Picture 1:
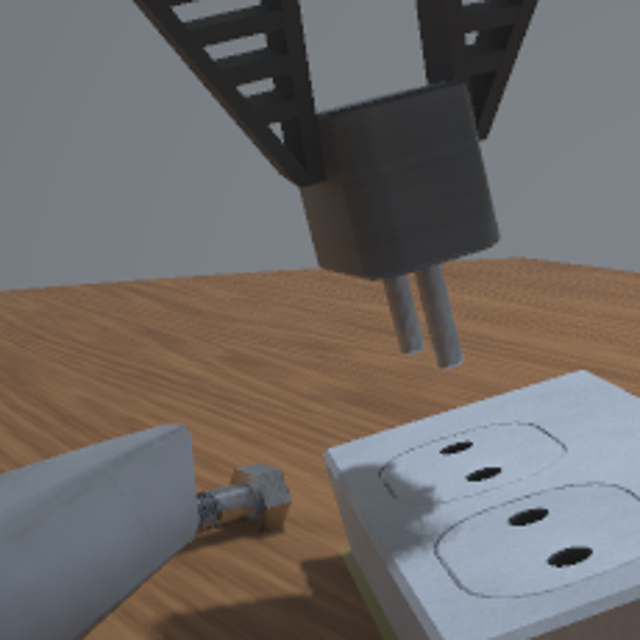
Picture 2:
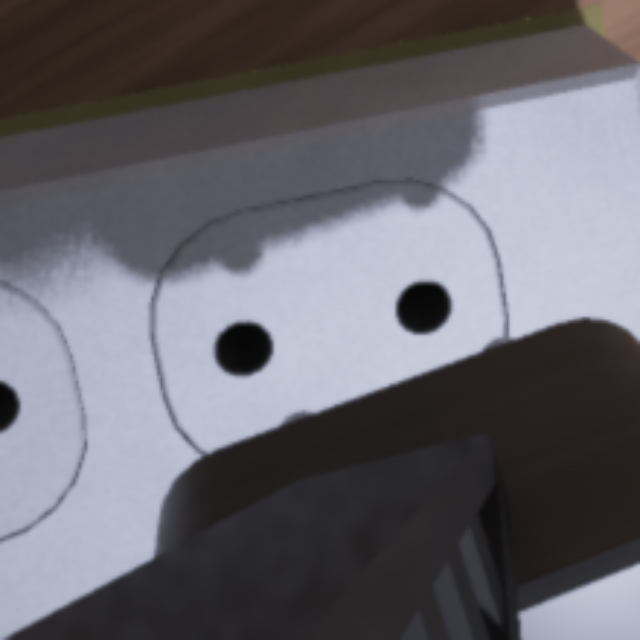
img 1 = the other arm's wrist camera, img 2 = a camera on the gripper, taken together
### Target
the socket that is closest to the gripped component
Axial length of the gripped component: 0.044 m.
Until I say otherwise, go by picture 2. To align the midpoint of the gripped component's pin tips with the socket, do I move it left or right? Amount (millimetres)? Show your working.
Tip at [402, 393], socket at [334, 327]
Gap along the axis ≈ 17.5 mm
Pushed straight in, it lands at [379, 308]
Its miss has a component of 47.9 px right
Scale that way ≈ 9.69 px/mm
Offset = 47.9 / 9.69 = 4.9 mm
Answer: Left, 4.9 mm
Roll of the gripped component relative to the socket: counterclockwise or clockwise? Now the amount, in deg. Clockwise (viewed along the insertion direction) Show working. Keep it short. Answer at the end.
Across its tip, its midline runs from [279, 439] to [522, 348]
Matched to the socket, that would run from [275, 423] to [526, 364]
So it's rolled about 8° counterclockwise
Answer: Counterclockwise, 8°
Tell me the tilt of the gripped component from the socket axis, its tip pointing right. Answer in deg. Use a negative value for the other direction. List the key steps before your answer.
Tip at [402, 393]
10 mm back along its center line: [418, 454]
If it were straight, that would be at [419, 455]
The difference has a component of 0.7 px left
At about 12.27 px/mm, that's 0.7 / 12.27 = 0.1 mm
Its tail end leans asin(0.1 / 10) = 1° that way, so its tip points right
Answer: 1
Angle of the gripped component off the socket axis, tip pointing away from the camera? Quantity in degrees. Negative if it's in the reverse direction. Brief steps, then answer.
If it were straight, the gripped component would be seen about 30° from end-on
It's seen about 30° from end-on
Its tail end leans 30 - 30 = 0°
Answer: 0
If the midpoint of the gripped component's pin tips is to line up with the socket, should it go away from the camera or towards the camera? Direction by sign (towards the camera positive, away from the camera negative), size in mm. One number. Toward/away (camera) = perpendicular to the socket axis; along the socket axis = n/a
-0.8
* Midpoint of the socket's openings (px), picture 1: [469, 460]
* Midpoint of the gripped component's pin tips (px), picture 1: [431, 358]
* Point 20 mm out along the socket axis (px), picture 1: [440, 346]
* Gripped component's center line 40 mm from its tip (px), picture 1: [374, 124]
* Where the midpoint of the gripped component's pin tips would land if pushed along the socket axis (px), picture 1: [457, 455]
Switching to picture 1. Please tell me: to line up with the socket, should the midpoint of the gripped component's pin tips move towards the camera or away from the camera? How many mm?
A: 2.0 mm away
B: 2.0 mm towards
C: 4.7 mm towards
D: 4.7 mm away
C
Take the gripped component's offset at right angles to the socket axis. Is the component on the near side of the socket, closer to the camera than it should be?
No
